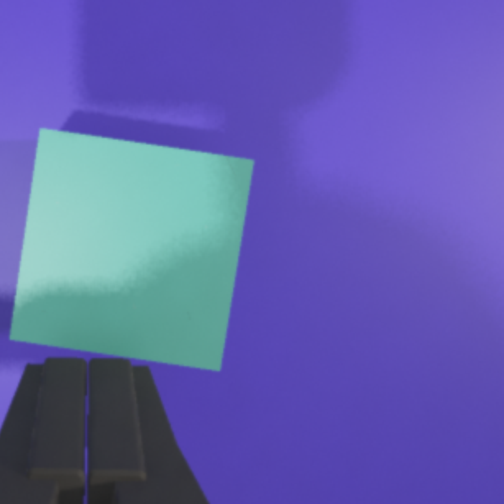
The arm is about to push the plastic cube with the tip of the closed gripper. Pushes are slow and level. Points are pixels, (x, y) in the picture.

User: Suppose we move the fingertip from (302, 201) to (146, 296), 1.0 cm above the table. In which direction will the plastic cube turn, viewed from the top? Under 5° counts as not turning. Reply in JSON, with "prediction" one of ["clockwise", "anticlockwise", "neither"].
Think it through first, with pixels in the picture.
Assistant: In the picture, it goes mostly left.
The center of mass is at (124, 239). Projected to the push's height, it's at (122, 234).
The push's line passes below the center of mass.
Pushing left, below the center of mass, turns it clockwise.
Answer: {"prediction": "clockwise"}
